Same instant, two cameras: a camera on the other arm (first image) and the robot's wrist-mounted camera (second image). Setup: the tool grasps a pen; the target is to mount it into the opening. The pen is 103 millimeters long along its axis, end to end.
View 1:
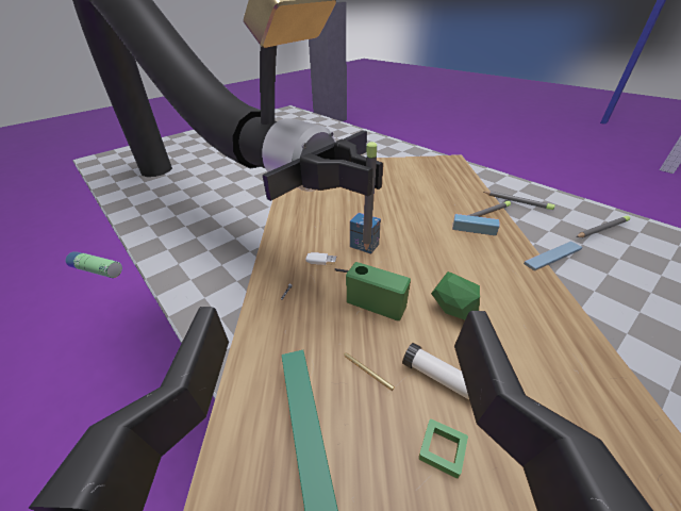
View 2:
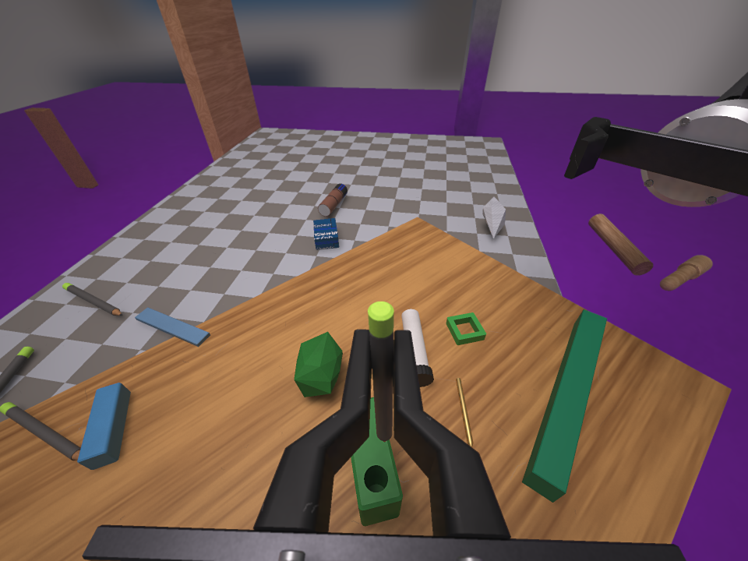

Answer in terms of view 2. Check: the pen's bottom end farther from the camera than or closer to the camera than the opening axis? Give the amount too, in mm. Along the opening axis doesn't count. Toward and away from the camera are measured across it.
8.2 mm farther
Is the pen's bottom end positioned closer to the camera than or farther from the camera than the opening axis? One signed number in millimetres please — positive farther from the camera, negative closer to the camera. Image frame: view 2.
8.2
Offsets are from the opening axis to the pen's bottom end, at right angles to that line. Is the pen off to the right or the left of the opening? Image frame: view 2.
It's off to the right.
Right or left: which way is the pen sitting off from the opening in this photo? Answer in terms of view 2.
right
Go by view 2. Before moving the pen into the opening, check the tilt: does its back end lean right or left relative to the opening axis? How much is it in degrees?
1° left
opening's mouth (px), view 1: (361, 270)
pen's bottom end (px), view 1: (366, 251)
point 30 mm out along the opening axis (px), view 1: (362, 247)
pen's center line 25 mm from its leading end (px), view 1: (367, 229)
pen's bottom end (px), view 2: (384, 441)
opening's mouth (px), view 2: (376, 478)
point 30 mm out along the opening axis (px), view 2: (375, 459)
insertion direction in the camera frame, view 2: [0.01, 0.74, 0.67]
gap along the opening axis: 32.2 mm
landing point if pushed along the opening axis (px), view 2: (384, 462)
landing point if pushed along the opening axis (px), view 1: (365, 276)
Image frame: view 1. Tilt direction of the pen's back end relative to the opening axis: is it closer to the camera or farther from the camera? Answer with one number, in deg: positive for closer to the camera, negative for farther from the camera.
-1
